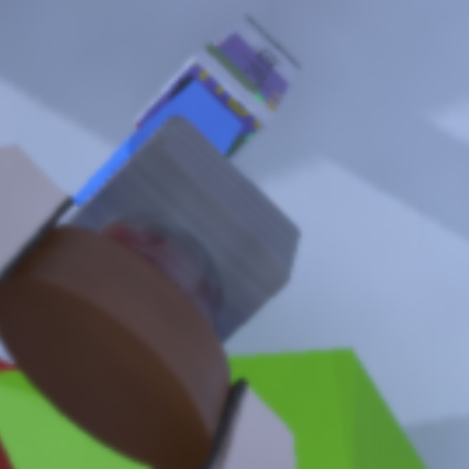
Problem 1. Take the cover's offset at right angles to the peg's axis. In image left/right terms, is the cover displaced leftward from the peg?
No

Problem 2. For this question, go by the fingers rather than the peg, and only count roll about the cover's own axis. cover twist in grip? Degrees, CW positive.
-4°

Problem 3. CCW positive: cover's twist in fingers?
+4°

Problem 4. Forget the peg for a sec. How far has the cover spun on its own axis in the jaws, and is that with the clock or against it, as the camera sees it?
4 degrees against the clock

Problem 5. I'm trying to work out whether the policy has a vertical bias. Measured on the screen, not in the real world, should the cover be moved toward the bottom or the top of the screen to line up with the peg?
Top

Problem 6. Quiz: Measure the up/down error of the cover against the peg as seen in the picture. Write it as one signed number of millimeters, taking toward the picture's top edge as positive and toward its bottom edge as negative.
-1.6 mm

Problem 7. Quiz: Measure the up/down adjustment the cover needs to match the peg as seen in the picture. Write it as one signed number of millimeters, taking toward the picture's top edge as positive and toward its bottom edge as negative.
+1.6 mm

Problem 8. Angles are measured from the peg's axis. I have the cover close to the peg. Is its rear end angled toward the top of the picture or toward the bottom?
Bottom
